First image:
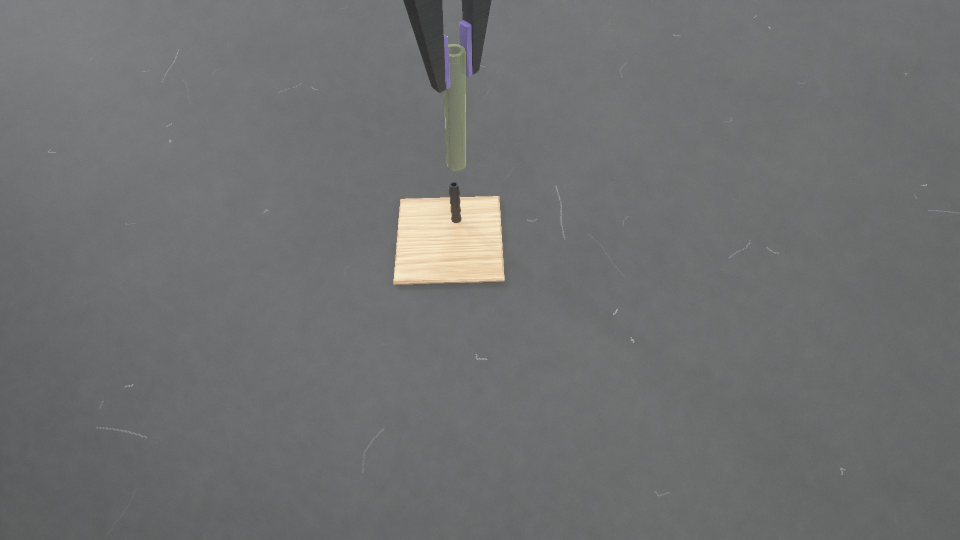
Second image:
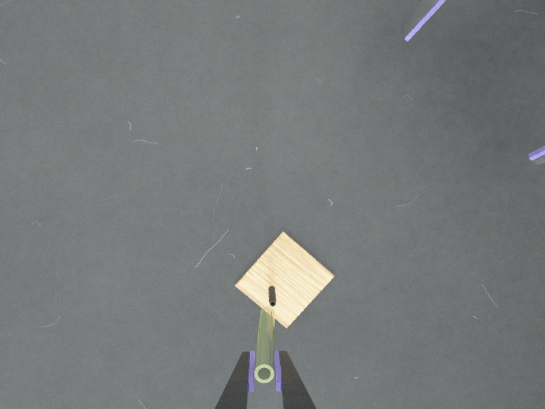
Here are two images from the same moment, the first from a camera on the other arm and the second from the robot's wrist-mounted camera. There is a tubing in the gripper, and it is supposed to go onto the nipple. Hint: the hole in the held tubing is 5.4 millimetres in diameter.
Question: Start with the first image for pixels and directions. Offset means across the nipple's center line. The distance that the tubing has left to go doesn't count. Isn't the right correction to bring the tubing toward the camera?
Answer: Yes
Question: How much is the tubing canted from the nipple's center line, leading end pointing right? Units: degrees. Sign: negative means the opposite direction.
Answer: -2
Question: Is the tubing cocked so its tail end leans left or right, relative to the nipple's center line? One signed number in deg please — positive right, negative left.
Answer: +2
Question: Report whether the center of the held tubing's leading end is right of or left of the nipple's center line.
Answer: Right
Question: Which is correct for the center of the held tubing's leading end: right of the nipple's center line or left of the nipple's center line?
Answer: Right
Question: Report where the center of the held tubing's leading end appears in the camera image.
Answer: (456, 165)
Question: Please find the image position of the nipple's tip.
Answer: (453, 184)
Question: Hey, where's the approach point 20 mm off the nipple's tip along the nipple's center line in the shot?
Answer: (451, 149)
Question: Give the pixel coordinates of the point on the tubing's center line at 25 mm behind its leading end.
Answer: (455, 116)
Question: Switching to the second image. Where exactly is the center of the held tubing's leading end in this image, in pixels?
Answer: (267, 312)
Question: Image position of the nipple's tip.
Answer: (272, 303)
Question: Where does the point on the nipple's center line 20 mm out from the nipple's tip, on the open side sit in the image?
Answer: (273, 319)
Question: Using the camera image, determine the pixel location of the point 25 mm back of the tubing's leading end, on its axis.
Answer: (266, 335)
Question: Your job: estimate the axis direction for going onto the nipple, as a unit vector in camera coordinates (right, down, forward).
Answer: [-0.03, -0.11, 0.99]
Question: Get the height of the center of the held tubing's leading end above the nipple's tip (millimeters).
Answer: 8
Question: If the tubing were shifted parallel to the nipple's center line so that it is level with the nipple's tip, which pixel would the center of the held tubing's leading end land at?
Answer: (267, 306)
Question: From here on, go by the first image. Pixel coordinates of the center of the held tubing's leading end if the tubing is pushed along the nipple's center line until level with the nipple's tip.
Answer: (457, 178)
